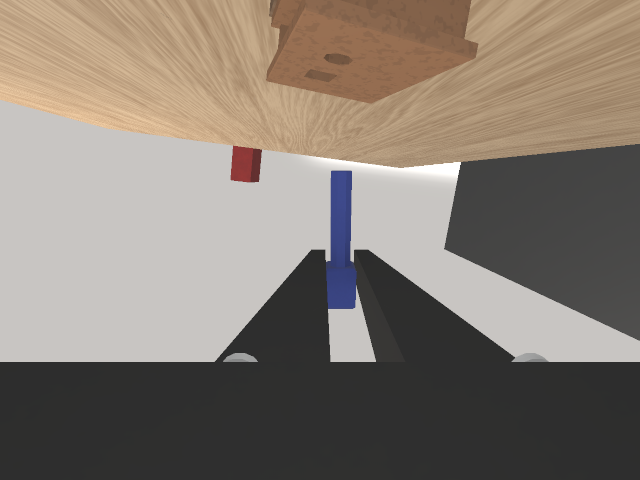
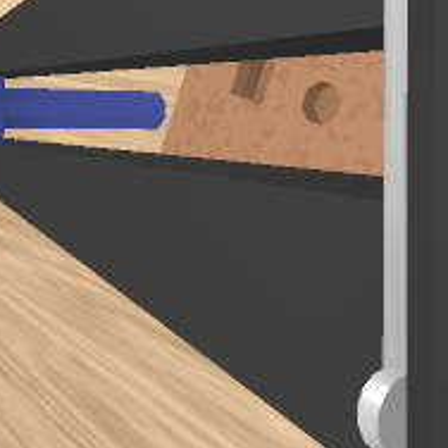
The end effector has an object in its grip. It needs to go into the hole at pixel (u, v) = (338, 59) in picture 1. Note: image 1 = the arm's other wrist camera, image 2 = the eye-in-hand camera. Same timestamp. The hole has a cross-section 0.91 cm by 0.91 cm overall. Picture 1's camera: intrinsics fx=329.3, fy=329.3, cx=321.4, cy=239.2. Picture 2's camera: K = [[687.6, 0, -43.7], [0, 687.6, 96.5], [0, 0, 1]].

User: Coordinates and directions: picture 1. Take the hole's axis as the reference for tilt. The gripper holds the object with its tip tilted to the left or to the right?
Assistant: The tip is tilted to the left.
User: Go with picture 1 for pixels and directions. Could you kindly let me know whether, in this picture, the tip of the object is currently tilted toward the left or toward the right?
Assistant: The tip is tilted toward the left.
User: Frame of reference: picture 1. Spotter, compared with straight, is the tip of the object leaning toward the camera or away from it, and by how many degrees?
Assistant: Toward the camera, 3°
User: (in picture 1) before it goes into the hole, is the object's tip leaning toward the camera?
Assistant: yes
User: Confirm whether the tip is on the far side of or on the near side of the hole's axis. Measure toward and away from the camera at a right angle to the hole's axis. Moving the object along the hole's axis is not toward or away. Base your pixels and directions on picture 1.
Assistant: far side
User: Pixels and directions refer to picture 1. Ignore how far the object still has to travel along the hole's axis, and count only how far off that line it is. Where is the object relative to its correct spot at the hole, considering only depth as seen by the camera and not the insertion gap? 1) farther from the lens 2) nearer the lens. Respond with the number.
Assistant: 1
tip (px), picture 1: x=341, y=170
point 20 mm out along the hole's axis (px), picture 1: x=330, y=122
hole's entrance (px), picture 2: x=321, y=102
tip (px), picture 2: x=154, y=110
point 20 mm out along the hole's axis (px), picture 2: x=252, y=89
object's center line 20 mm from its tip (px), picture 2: x=72, y=109
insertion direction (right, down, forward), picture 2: [0.91, 0.14, 0.39]
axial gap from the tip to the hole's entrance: 35 mm
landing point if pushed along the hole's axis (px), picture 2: x=273, y=130
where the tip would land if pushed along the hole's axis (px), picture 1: x=354, y=73
